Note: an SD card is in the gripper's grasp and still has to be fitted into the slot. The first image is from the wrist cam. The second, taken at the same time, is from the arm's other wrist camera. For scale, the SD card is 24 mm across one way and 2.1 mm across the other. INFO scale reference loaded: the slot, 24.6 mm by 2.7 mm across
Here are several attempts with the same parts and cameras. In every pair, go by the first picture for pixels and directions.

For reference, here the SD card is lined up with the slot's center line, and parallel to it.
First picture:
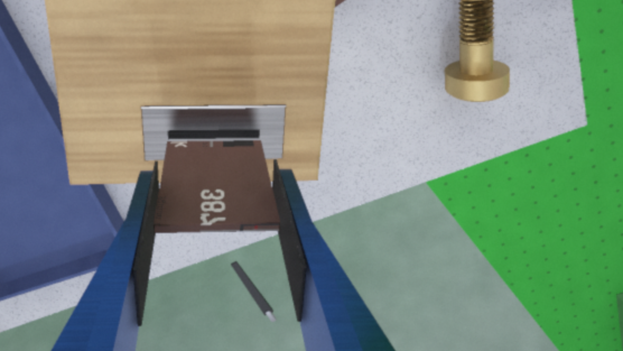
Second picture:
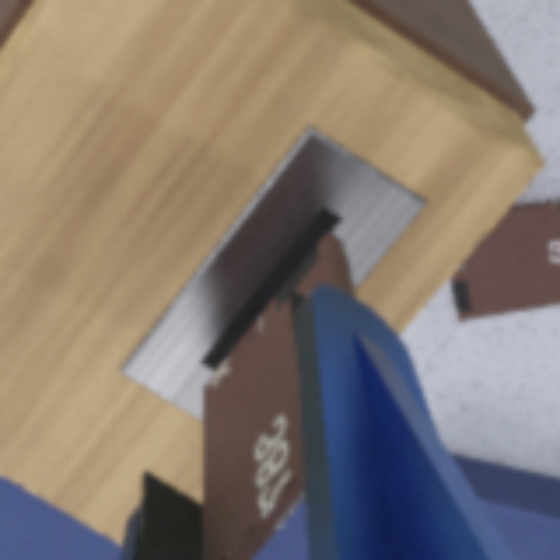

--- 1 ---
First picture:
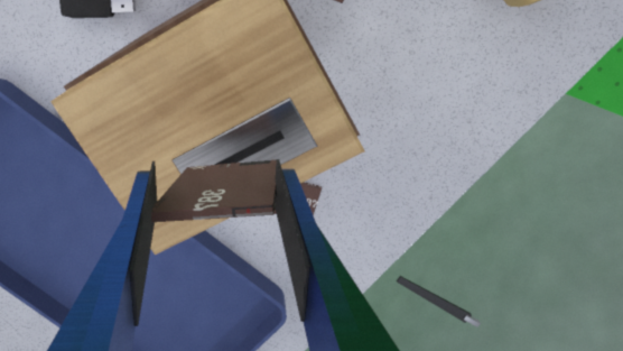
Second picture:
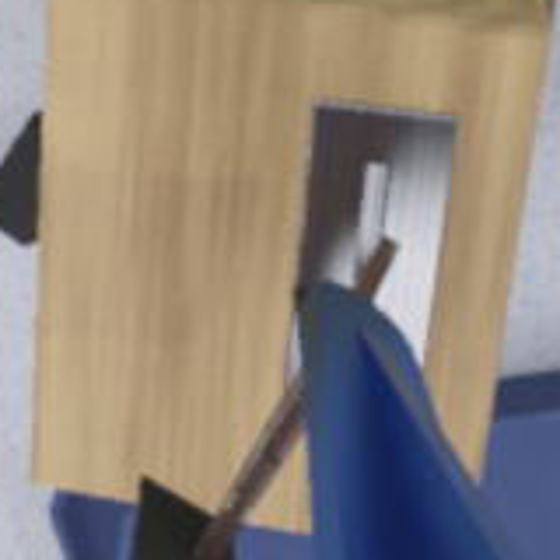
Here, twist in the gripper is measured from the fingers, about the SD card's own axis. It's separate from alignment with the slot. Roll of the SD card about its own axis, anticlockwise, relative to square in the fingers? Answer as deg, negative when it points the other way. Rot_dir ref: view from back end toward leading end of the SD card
+7.0
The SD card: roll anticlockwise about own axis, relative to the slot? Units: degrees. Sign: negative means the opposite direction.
-21.8
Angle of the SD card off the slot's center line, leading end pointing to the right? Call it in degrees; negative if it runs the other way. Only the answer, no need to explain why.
+6.5
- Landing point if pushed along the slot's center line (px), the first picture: (233, 150)

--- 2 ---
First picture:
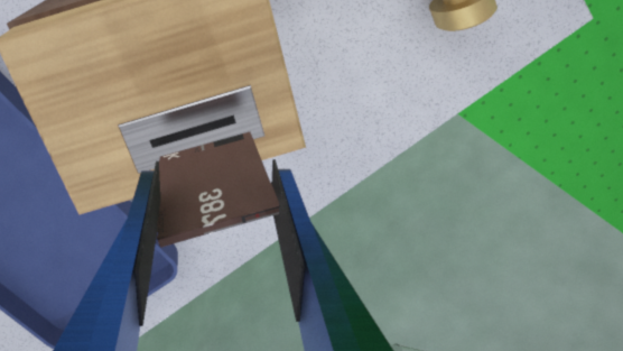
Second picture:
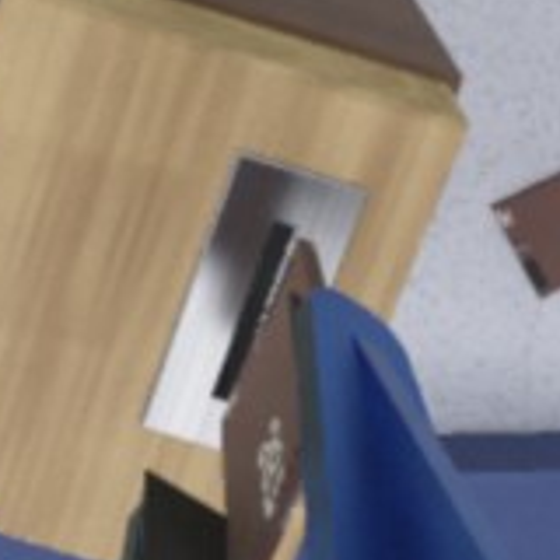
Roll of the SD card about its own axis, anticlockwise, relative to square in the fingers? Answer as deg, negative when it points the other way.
+14.1
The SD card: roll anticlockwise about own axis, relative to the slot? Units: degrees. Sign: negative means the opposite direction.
-2.3
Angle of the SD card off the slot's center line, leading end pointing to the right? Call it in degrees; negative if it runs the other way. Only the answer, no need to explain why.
-2.2
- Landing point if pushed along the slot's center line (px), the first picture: (204, 128)

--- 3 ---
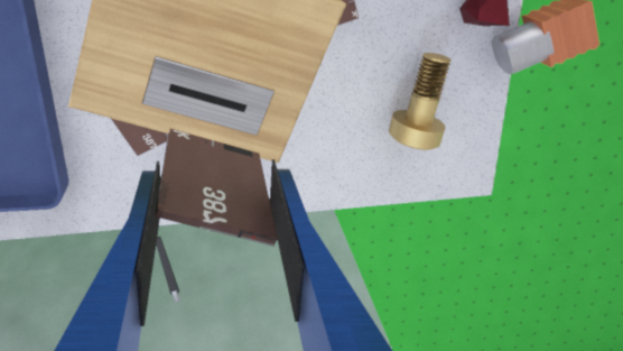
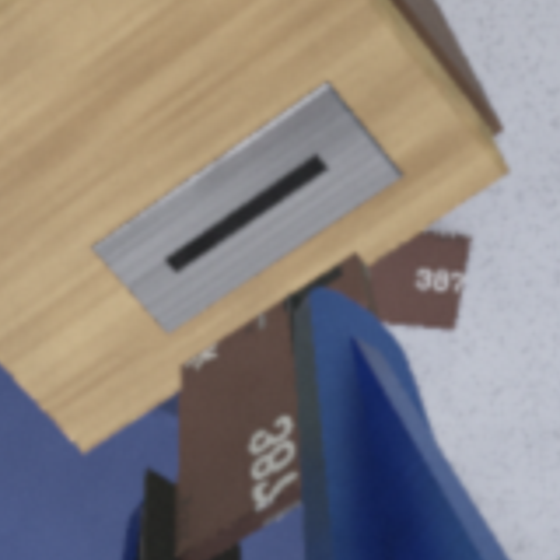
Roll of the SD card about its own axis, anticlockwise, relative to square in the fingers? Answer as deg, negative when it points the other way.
-18.3
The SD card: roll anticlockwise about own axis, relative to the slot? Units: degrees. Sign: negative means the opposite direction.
-0.6
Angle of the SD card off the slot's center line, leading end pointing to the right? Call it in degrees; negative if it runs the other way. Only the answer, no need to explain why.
0.0
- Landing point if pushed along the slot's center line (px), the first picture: (212, 103)
